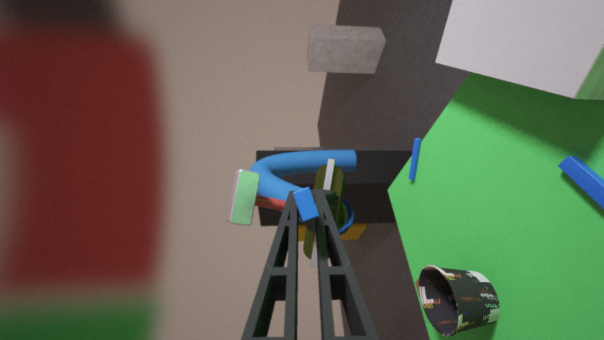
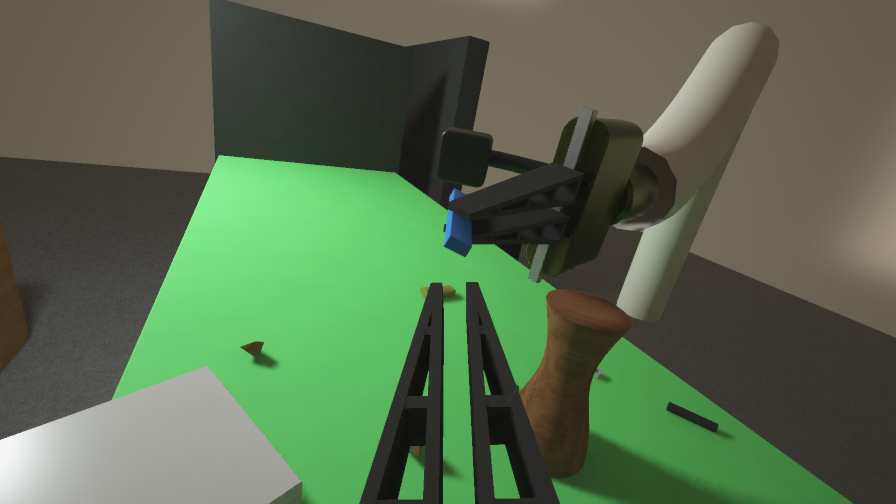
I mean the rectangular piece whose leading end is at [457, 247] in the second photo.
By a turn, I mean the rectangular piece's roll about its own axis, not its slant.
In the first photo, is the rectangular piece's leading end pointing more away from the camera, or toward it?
away
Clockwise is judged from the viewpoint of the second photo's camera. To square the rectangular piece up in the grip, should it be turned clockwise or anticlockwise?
anticlockwise
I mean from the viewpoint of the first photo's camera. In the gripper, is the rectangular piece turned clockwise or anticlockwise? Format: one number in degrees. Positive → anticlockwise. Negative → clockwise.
18
